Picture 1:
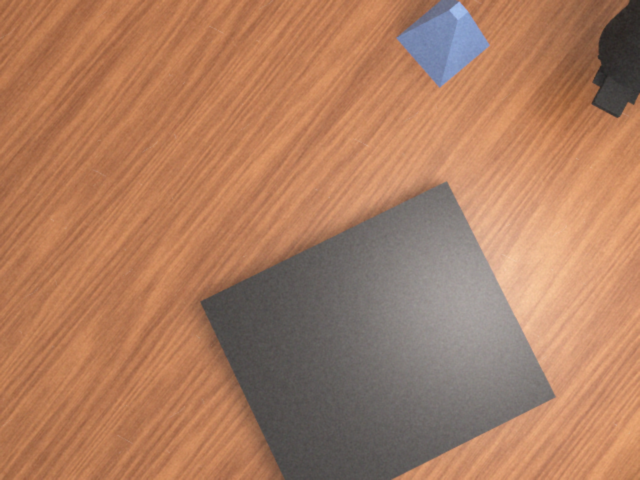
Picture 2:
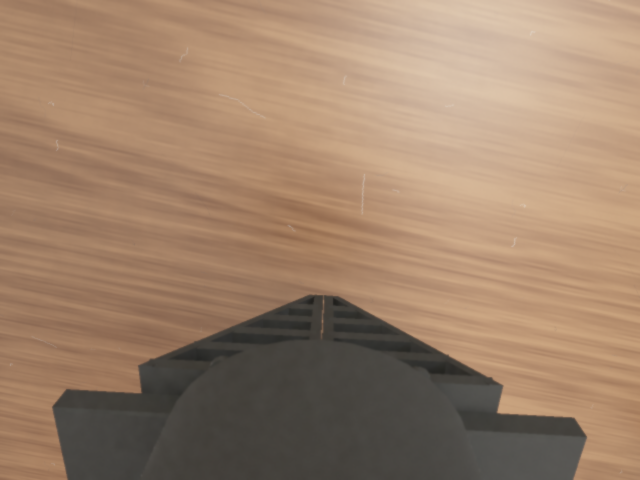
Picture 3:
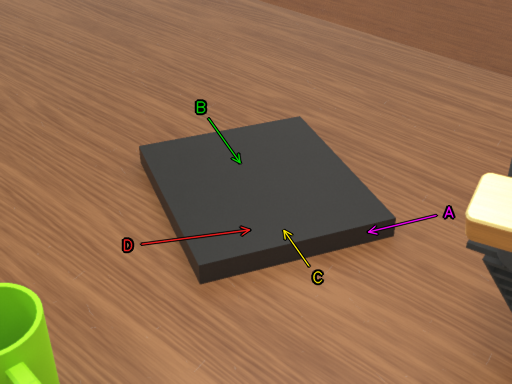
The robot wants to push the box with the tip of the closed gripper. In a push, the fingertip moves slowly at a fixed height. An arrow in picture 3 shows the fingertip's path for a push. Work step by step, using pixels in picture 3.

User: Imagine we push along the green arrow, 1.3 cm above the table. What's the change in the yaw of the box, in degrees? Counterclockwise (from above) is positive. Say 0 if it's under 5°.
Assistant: Center of mass: [257, 187]
Path: [208, 118] to [240, 162]
Looking along the push, its line passes 0.1 cm right of the center of mass.
That leaves almost no lever to turn it.
Answer: 0
